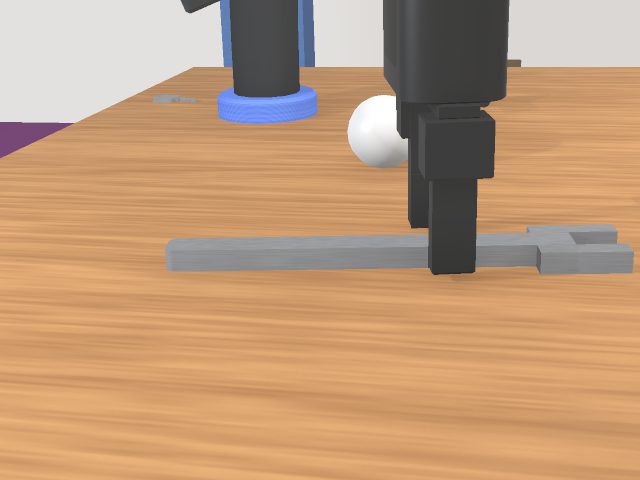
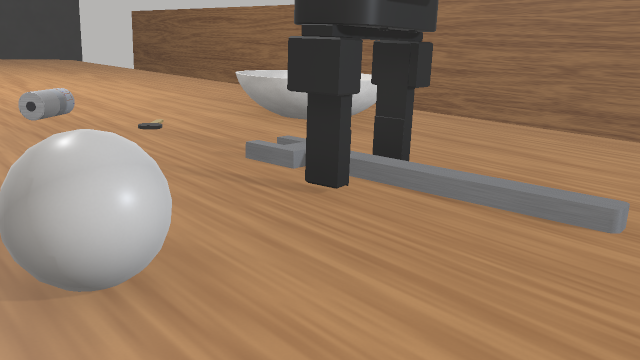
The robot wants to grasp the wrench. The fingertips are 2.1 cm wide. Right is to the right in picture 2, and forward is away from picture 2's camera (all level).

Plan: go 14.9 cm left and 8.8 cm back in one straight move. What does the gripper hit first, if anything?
The wrench
